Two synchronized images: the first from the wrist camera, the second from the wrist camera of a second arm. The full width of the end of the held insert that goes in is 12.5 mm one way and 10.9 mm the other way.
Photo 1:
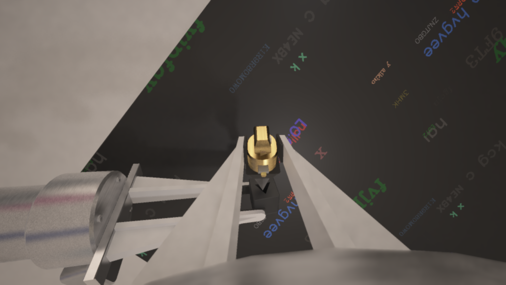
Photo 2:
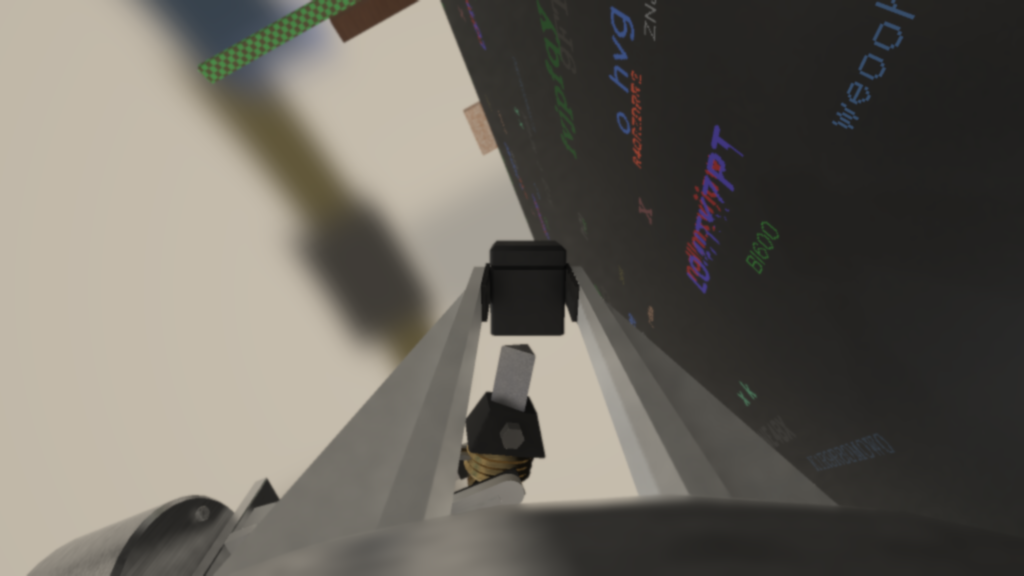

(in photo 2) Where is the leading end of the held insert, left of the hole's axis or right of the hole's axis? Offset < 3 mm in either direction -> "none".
none

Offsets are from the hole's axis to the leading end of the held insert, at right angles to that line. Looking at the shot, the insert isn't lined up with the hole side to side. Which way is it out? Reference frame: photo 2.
Left

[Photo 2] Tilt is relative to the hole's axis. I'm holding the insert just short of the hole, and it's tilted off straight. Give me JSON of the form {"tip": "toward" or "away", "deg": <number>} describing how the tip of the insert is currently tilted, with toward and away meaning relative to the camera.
{"tip": "away", "deg": 3}

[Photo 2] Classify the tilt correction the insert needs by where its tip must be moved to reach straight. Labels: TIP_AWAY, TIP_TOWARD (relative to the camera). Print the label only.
TIP_TOWARD

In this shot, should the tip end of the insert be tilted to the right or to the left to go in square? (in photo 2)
It should be tilted to the left.

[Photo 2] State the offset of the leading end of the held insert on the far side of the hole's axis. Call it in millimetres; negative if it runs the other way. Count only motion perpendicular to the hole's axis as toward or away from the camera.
-2

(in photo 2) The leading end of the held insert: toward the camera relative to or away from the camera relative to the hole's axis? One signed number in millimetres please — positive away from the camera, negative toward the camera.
-2
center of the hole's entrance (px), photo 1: [263, 186]
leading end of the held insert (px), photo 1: [262, 182]
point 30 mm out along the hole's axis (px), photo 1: [263, 160]
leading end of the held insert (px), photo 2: [521, 347]
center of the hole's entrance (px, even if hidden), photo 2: [526, 326]
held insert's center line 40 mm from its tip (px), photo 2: [500, 452]
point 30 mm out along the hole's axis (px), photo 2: [525, 405]
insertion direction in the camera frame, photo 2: [0.00, -0.98, -0.20]
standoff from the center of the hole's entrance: 7 mm
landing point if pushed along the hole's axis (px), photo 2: [521, 327]
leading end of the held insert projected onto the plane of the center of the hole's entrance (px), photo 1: [262, 188]

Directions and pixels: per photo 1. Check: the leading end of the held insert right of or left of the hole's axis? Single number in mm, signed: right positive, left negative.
-1

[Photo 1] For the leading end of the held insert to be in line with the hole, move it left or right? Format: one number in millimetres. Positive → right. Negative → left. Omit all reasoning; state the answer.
1
